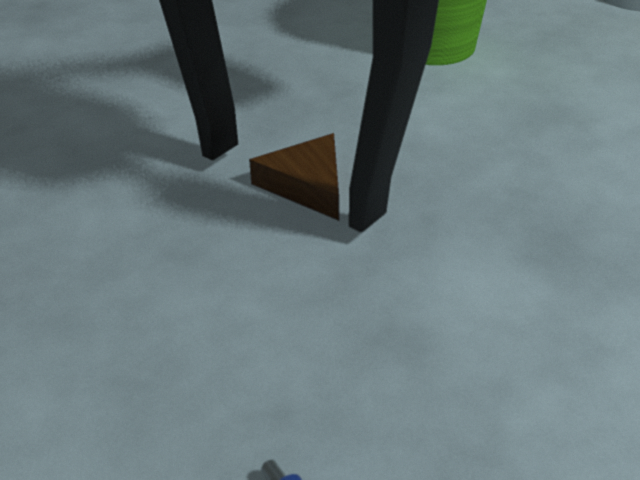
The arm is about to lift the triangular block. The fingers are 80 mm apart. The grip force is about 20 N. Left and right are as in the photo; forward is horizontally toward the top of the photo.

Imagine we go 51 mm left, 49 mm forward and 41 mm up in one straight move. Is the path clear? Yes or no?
Yes
